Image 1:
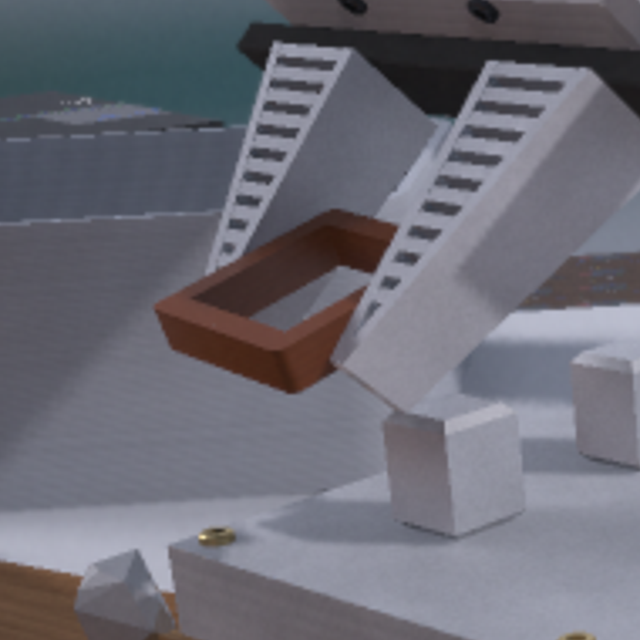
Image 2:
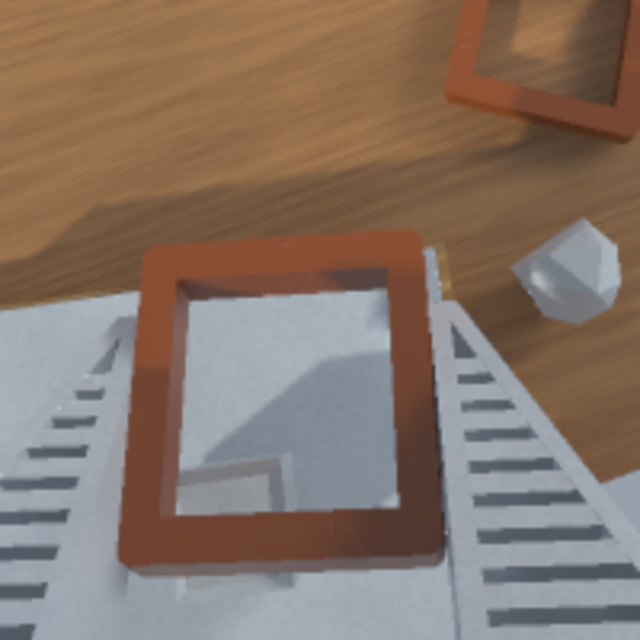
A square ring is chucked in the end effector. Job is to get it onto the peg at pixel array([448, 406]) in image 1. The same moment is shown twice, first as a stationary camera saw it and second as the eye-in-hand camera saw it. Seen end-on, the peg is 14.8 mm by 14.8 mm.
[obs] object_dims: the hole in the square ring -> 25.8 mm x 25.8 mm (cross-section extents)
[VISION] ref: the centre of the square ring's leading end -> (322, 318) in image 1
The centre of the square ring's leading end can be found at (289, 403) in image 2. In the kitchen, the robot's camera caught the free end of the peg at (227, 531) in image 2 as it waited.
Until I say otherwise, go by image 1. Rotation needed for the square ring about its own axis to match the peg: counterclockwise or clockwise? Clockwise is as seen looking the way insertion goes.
counterclockwise
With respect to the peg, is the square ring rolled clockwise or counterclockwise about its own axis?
clockwise
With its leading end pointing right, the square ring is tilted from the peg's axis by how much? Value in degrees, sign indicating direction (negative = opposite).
12
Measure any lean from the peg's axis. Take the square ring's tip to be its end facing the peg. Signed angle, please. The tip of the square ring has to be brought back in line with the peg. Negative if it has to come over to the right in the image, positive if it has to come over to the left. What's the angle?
12°
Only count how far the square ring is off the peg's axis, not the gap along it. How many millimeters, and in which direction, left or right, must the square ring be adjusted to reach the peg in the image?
17 mm, right
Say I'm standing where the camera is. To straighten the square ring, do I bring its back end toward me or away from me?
Away
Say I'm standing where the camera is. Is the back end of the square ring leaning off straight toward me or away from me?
Toward
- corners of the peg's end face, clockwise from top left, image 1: (395, 409), (451, 392), (501, 402), (445, 420)
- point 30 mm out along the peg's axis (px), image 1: (428, 215)
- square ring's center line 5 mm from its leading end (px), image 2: (282, 390)
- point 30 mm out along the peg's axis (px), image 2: (185, 564)
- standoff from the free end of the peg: 16 mm
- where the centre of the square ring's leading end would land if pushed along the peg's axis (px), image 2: (300, 402)
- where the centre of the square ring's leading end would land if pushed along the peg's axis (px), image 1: (334, 417)
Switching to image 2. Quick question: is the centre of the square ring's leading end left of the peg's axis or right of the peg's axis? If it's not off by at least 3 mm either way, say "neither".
right
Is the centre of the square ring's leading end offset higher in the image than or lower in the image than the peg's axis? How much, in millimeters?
higher, 15 mm
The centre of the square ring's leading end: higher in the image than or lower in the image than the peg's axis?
higher
